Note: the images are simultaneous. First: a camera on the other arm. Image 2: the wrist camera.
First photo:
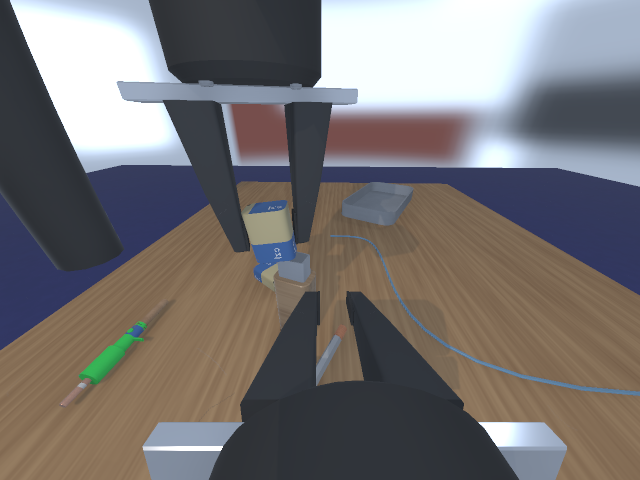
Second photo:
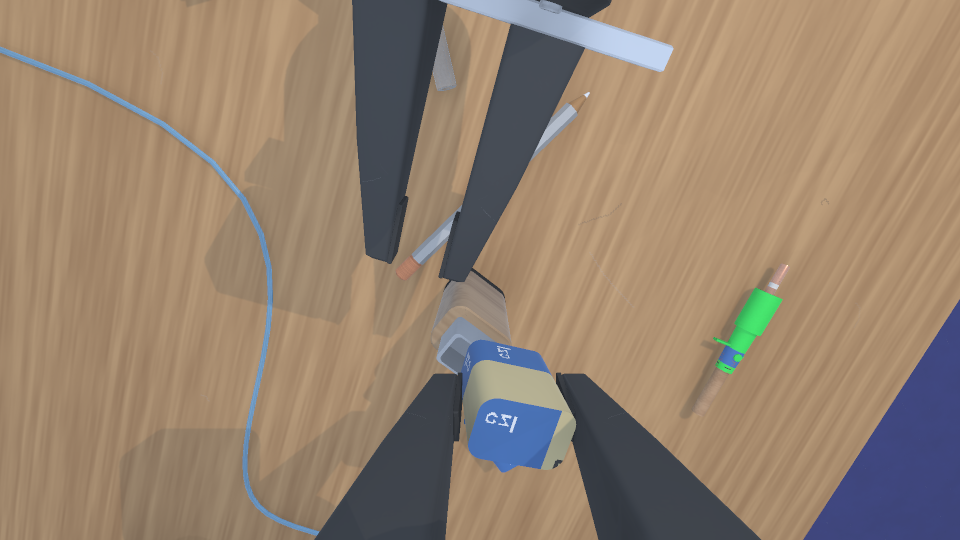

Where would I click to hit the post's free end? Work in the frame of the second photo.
(469,362)
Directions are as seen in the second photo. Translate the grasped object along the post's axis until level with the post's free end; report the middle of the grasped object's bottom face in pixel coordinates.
(501,365)
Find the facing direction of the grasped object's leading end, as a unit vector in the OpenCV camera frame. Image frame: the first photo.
[0.12, 0.86, 0.50]
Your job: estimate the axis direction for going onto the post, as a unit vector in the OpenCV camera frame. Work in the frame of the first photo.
[0.00, 0.87, 0.50]
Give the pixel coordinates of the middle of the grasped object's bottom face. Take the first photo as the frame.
(277,254)
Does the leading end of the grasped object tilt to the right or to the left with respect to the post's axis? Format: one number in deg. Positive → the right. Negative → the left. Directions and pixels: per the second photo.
-6
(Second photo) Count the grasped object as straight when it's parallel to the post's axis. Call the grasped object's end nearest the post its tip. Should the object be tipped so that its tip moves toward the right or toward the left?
Its tip should move toward the right.
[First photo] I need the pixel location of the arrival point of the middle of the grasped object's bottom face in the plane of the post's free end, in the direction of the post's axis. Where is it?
(277,257)
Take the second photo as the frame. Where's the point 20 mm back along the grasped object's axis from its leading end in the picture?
(512,404)
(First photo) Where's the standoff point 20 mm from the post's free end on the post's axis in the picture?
(291,229)
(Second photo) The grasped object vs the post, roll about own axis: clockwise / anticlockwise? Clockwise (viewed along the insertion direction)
anticlockwise
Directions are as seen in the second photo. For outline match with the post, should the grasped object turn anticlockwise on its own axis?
no
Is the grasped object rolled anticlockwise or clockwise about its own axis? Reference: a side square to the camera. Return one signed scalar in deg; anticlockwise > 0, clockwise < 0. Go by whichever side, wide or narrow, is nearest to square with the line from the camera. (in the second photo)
-33
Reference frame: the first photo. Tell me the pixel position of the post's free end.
(293,256)
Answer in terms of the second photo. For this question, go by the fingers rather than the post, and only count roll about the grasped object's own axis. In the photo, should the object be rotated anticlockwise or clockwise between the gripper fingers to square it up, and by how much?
It should be rotated 16° anticlockwise between the fingers.
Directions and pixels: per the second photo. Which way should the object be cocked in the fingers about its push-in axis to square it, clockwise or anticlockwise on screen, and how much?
anticlockwise, 16°
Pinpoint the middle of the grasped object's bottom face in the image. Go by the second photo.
(501,369)
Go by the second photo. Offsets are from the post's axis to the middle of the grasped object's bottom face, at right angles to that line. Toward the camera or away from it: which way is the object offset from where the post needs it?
Away
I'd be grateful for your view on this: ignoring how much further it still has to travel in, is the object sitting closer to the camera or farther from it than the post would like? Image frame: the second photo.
farther
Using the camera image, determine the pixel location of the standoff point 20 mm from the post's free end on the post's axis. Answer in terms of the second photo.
(467,395)
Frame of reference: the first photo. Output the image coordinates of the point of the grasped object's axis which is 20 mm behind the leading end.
(270,227)
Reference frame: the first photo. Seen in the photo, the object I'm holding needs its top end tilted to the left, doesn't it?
No
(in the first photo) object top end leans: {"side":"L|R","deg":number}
{"side":"L","deg":7}
